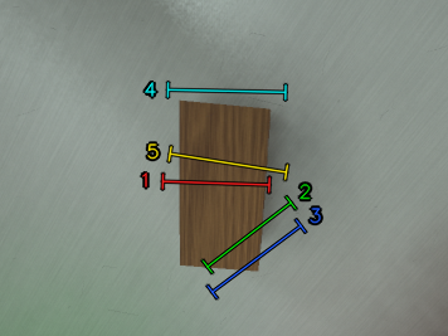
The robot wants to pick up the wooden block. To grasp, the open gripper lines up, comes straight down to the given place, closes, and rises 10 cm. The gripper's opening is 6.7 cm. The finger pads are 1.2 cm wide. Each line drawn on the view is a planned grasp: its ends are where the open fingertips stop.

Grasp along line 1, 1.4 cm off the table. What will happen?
It's held firmly, and lifts cleanly.
